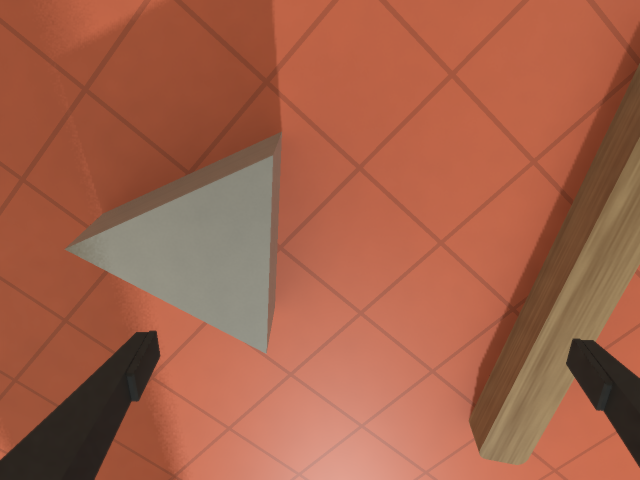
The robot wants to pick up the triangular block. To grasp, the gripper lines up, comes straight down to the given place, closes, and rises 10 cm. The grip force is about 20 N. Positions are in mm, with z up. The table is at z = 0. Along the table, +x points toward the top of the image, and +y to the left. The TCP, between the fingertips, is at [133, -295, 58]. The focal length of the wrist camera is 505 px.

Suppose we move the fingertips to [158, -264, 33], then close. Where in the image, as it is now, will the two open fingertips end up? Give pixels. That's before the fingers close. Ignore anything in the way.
[65, 217] and [439, 223]

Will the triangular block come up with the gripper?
No

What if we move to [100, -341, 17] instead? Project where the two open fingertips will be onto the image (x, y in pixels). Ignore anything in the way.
[333, 349] and [630, 355]
